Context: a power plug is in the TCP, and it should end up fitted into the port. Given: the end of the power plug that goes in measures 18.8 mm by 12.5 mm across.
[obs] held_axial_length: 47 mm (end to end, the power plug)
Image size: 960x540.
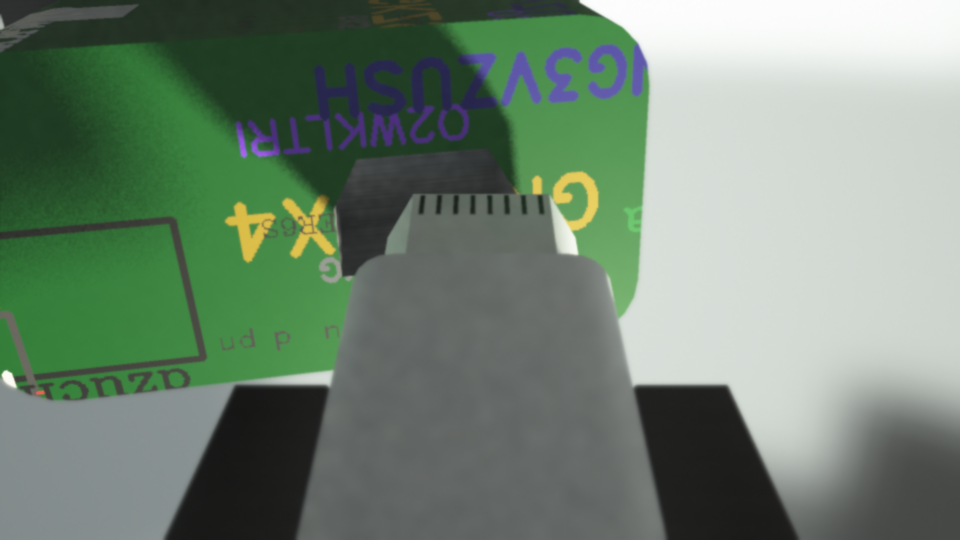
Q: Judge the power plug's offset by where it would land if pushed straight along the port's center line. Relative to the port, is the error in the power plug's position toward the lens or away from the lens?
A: Away from the lens
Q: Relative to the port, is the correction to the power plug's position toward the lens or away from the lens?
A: Toward the lens
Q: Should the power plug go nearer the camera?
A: Yes
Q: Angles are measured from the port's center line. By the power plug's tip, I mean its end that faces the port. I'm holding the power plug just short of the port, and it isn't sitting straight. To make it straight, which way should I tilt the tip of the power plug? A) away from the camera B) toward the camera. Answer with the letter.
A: A
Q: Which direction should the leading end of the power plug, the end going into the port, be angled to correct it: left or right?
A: left
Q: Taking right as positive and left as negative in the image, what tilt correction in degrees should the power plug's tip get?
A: -11.0°
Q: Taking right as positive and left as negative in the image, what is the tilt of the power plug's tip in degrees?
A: 11.0°
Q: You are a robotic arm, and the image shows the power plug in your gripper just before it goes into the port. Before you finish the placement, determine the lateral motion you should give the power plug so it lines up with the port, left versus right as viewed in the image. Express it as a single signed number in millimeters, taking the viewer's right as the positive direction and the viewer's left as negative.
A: -4.3 mm
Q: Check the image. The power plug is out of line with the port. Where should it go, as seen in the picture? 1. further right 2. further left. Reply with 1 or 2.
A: 2
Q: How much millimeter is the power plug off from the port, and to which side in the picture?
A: 4.3 mm to the right
